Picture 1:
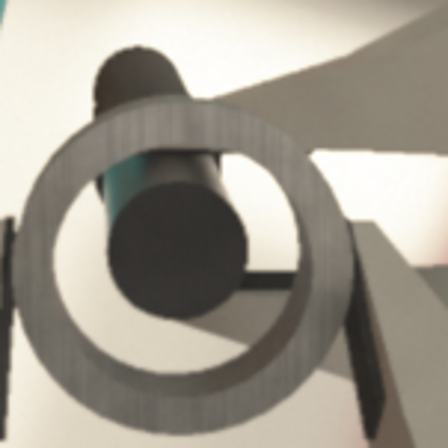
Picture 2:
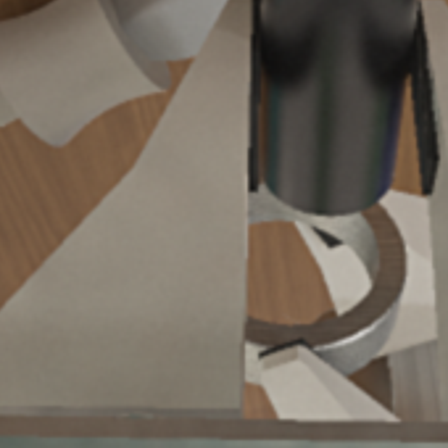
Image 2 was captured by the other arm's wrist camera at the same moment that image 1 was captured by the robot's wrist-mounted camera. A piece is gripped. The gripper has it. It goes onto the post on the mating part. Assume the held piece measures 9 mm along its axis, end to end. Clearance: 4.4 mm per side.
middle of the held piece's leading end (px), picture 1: (176, 255)
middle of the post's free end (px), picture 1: (177, 252)
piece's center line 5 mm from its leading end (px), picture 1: (180, 265)
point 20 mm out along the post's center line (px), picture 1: (189, 297)
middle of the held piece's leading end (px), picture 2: (288, 249)
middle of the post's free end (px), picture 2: (327, 165)
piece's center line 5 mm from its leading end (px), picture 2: (285, 270)
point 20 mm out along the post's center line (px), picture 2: (320, 259)
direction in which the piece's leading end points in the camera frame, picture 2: [0.06, -0.75, -0.66]
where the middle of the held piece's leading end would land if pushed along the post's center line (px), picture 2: (292, 157)
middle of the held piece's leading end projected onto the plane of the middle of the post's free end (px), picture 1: (167, 215)
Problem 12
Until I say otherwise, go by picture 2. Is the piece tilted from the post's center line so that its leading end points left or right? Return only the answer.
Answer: right
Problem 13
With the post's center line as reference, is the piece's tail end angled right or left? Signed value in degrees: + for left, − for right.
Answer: 3
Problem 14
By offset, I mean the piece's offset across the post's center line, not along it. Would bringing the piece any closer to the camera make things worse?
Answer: No
